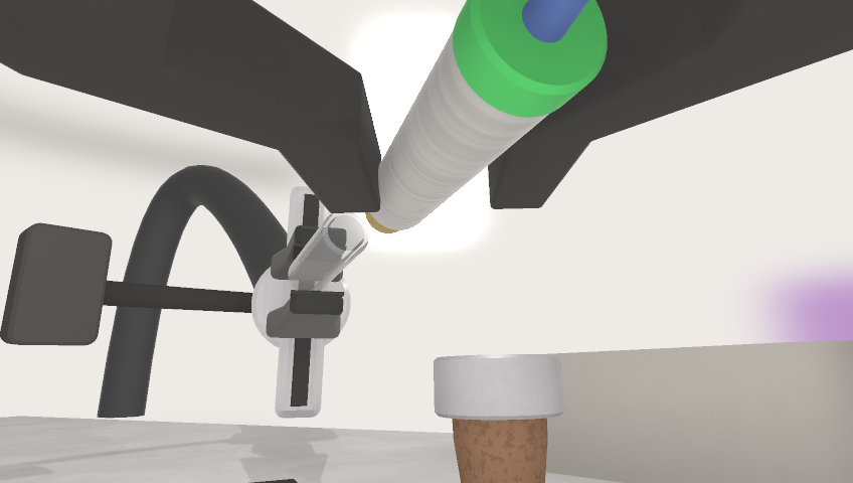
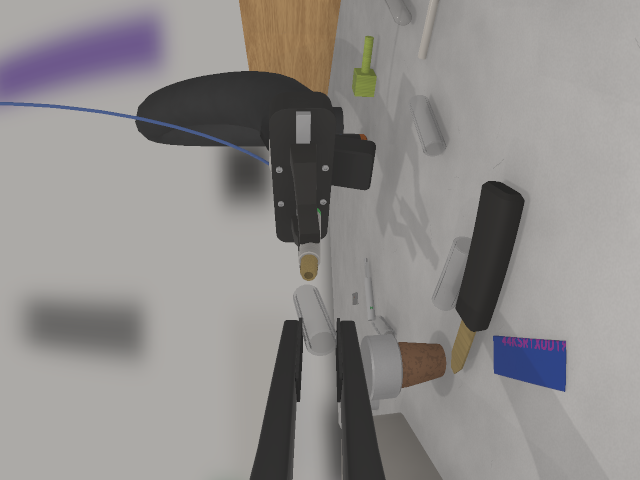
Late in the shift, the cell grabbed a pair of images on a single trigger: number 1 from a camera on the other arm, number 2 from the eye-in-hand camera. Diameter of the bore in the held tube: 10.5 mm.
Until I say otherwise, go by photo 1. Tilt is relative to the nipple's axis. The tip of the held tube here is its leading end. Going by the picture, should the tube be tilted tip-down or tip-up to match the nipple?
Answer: tip-down

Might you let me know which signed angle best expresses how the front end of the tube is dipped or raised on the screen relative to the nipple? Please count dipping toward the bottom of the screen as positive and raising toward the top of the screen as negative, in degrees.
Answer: -12°

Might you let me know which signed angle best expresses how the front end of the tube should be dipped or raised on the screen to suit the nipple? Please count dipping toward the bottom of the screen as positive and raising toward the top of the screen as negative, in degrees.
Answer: +12°

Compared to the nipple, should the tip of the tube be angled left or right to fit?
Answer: Left.

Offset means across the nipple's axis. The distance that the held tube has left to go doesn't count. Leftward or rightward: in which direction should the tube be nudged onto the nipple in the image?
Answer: Rightward

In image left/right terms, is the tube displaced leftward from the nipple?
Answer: Yes

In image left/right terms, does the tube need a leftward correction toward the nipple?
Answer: No
